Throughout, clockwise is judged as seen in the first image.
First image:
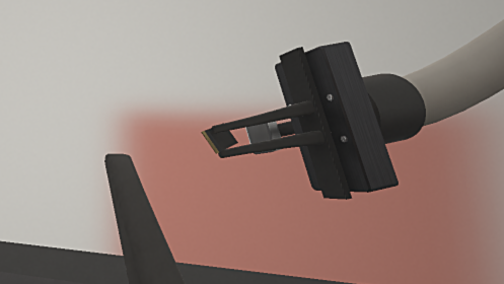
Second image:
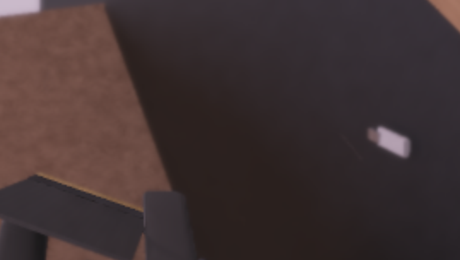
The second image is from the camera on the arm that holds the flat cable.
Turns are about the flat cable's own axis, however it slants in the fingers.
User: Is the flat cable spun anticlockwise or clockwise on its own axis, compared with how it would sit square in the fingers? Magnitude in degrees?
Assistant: 19° anticlockwise

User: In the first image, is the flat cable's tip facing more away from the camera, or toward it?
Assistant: Toward
